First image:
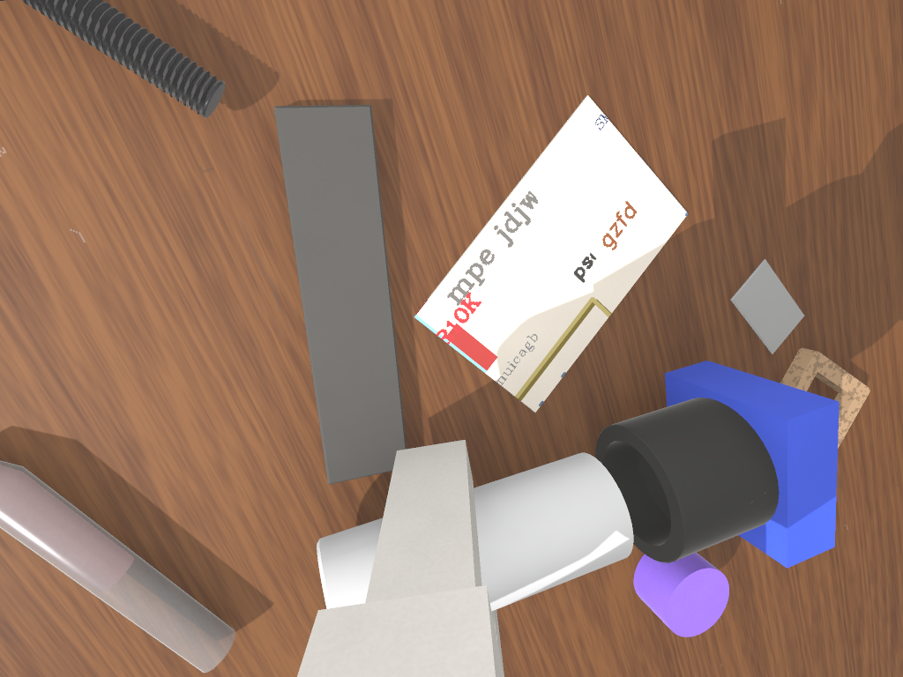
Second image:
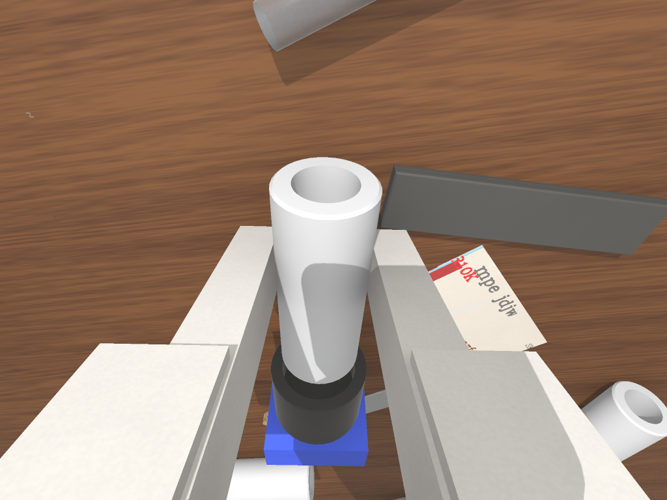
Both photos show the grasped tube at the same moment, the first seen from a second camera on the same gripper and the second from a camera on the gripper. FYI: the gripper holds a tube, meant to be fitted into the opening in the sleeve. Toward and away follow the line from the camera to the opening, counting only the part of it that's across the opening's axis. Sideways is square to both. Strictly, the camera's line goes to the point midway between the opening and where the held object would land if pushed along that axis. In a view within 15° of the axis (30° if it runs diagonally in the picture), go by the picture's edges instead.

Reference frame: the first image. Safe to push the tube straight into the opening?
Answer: Yes. It's lined up and straight, so push it straight in.
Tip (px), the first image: [599, 504]
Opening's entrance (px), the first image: [634, 492]
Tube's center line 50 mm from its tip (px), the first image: [447, 559]
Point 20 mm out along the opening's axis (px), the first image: [578, 512]
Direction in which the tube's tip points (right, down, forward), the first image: [0.94, -0.23, 0.25]
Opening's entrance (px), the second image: [319, 364]
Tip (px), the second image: [319, 349]
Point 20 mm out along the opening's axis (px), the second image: [319, 338]
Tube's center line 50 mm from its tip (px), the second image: [322, 266]
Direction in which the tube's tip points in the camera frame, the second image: [-0.04, 0.75, 0.66]
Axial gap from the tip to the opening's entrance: 12.5 mm
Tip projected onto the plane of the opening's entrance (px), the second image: [319, 364]
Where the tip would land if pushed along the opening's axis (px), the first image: [634, 492]
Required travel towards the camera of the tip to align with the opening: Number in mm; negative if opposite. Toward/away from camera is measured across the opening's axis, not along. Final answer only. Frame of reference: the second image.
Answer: 0.0
